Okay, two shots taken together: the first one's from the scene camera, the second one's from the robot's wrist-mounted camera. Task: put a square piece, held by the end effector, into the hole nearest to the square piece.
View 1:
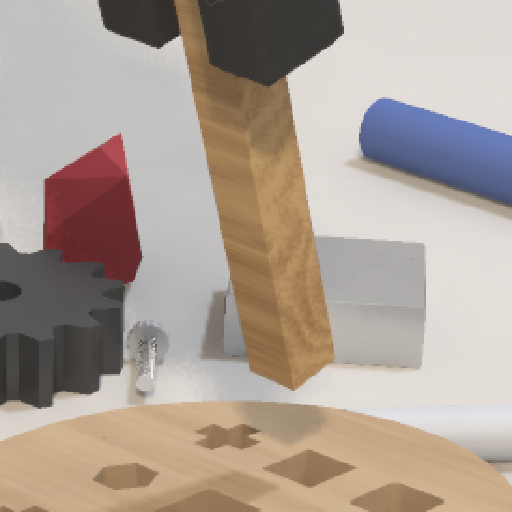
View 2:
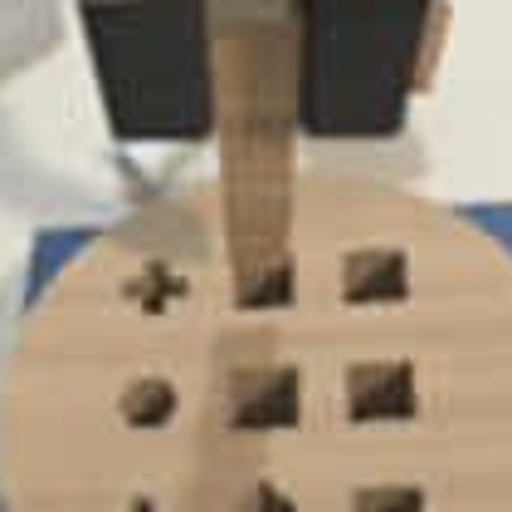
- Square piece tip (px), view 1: [292, 364]
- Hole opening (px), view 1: [309, 468]
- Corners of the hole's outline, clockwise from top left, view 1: [261, 468], [308, 449], [357, 467], [310, 487]
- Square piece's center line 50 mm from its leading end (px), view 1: [246, 121]
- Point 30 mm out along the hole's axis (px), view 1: [308, 311]
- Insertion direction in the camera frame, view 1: [0.01, 0.93, 0.36]
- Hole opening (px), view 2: [263, 282]
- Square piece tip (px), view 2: [258, 237]
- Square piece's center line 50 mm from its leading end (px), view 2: [256, 121]
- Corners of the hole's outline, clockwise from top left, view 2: [232, 258], [295, 254], [296, 307], [231, 310]
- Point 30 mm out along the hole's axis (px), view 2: [247, 185]
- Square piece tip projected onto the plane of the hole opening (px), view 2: [269, 304]
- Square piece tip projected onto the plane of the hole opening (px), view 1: [293, 478]
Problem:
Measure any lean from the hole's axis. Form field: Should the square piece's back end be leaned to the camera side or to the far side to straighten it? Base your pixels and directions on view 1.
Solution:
The back end should be leaned 16° to the far side.
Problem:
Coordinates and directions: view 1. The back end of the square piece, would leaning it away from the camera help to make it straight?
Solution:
Yes
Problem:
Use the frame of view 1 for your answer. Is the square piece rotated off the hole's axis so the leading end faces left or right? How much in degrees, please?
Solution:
Right, 8°
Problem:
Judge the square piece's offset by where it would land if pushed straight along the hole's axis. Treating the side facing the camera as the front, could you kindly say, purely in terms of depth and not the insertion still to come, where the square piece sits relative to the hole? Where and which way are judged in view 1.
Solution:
In front of it
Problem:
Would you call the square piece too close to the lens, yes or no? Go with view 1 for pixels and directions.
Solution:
Yes
